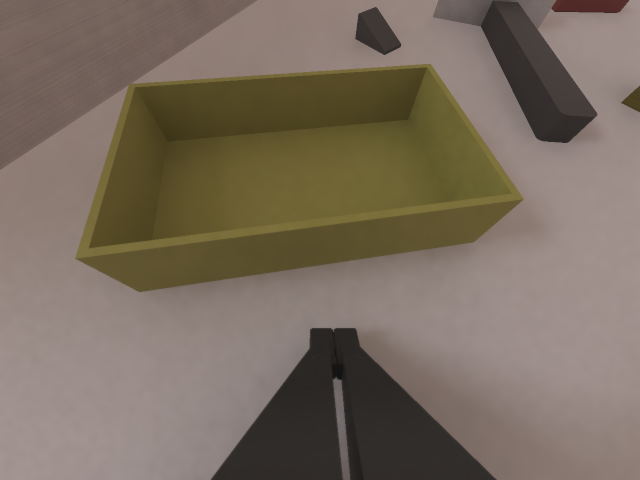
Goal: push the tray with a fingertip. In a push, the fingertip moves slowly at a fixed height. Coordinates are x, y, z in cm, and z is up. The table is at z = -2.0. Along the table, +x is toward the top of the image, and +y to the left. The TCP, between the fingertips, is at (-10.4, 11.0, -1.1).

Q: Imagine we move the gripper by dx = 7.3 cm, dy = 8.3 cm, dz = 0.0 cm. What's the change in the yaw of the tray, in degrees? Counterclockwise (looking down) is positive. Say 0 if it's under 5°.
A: -24
